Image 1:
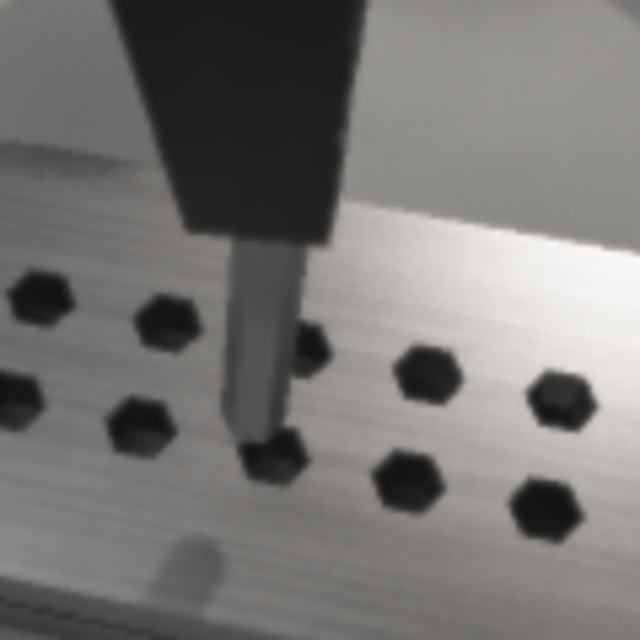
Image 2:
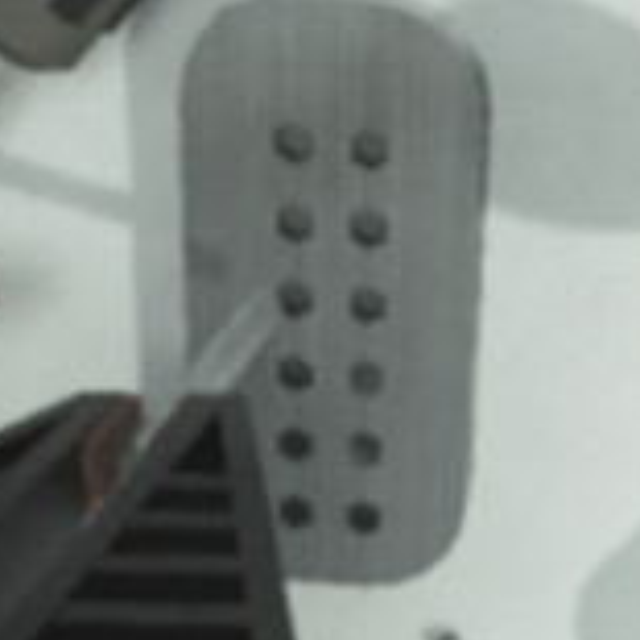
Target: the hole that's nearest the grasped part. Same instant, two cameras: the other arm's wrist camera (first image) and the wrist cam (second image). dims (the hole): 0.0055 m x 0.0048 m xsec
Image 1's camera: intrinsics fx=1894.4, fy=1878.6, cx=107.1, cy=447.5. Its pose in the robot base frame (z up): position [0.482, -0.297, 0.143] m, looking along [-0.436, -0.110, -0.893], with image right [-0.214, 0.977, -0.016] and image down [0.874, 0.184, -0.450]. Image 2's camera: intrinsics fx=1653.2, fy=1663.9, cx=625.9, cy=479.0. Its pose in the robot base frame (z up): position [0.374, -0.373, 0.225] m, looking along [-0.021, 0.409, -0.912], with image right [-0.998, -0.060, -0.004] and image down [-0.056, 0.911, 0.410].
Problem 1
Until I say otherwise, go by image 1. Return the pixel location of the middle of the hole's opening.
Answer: (273, 454)
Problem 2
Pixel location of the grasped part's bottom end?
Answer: (252, 417)
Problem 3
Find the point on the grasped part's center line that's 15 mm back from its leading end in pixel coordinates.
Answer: (262, 322)
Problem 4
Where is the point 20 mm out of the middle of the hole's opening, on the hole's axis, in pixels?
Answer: (291, 324)
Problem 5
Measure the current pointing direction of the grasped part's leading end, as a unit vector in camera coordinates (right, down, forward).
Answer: [0.03, 0.41, 0.91]
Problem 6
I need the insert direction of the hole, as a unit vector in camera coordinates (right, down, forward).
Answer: [0.02, 0.45, 0.89]
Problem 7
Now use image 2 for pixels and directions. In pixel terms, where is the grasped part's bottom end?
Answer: (265, 308)
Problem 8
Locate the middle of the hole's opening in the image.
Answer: (293, 300)
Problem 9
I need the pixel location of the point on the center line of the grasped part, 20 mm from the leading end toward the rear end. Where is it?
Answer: (222, 361)
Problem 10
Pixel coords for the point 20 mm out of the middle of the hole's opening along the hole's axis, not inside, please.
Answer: (263, 350)
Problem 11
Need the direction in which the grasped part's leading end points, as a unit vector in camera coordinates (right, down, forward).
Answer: [0.05, -0.40, 0.91]
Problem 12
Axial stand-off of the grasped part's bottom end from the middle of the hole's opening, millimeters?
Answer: 9.2 mm
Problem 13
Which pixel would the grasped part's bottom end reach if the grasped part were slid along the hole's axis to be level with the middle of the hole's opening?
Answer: (279, 287)
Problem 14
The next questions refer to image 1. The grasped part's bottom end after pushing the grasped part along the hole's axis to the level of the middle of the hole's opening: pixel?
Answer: (246, 471)
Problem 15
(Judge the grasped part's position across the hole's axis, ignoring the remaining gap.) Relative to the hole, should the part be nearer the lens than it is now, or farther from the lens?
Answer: Farther
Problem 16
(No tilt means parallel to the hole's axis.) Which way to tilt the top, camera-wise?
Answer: Away from the camera.
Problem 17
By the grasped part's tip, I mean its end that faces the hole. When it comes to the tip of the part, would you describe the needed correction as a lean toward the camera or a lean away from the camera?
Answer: Toward
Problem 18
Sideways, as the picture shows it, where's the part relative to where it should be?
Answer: Too far left
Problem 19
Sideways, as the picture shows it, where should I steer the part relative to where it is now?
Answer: Further right
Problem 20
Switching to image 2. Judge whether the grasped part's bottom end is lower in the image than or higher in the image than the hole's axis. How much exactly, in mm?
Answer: Higher, 1.9 mm
